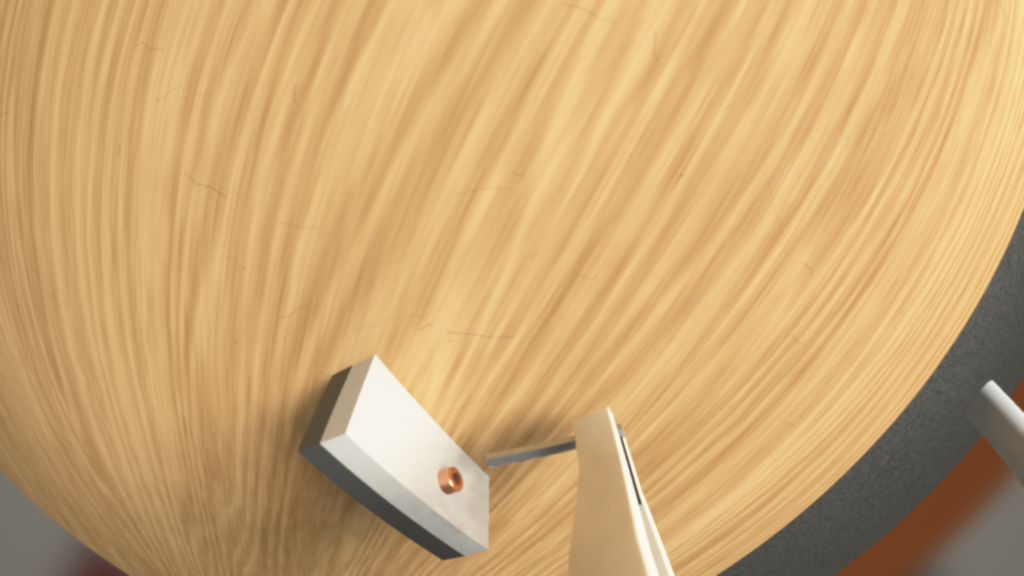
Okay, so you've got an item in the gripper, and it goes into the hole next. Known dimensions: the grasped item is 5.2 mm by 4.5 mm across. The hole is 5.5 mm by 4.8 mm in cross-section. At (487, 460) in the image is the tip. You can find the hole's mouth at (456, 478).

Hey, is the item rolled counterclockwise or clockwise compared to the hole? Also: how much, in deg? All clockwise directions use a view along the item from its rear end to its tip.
Hard to tell from this view: somewhere between 9° clockwise and 22° counterclockwise. A closer look or another angle would help.

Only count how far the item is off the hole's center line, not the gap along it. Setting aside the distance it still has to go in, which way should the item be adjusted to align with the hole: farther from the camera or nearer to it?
Nearer

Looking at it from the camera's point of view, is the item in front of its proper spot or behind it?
behind

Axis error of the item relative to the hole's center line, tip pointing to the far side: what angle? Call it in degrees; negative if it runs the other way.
-10

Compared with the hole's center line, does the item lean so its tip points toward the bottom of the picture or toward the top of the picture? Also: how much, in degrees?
Up, 8°

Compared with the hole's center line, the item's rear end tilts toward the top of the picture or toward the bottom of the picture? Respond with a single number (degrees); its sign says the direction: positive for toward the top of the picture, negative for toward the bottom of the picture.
-8

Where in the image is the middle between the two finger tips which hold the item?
(599, 430)

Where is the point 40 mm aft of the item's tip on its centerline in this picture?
(603, 435)

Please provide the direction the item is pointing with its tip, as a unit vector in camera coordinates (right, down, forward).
[-0.96, 0.25, 0.08]

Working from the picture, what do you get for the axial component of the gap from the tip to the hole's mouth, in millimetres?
12.3 mm

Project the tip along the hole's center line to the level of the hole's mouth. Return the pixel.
(457, 470)

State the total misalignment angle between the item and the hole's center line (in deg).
13°
